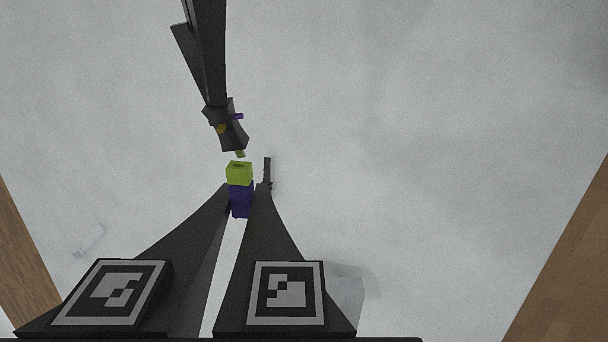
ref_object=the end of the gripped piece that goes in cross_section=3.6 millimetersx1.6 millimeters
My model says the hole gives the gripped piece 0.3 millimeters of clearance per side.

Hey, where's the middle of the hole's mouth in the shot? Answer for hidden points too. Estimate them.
(238, 165)

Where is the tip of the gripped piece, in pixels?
(241, 156)

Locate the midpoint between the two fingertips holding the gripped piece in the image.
(214, 99)

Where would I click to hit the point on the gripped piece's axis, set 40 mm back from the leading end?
(188, 42)

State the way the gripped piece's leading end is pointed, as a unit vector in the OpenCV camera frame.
[0.21, 0.72, 0.66]

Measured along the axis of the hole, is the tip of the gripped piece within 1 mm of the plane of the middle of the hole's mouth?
yes

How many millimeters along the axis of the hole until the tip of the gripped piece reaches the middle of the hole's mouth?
0.6 mm

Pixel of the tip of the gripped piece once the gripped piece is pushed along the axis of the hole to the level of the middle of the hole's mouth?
(241, 157)

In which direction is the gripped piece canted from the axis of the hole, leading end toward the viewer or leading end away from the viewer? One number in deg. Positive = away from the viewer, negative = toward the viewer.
+5

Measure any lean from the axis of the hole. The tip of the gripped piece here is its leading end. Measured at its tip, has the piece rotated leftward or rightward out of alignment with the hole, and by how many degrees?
Rightward, 16°

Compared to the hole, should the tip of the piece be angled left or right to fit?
Left.

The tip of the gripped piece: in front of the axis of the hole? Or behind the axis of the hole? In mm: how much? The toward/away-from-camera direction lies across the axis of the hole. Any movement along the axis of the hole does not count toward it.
behind, 4.6 mm

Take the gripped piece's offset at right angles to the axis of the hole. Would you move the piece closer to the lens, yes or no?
Yes

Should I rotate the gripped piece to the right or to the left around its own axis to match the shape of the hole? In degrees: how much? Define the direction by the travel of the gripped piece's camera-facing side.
Hard to tell from this view: somewhere between 26° left and 16° right. I'd look again from closer, or from another side.

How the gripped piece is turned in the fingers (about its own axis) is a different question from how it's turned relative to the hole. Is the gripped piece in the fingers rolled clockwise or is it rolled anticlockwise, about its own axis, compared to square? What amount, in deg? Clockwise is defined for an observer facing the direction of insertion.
Hard to tell from this view: somewhere between 63° clockwise and 20° clockwise. A closer look or another angle would help.
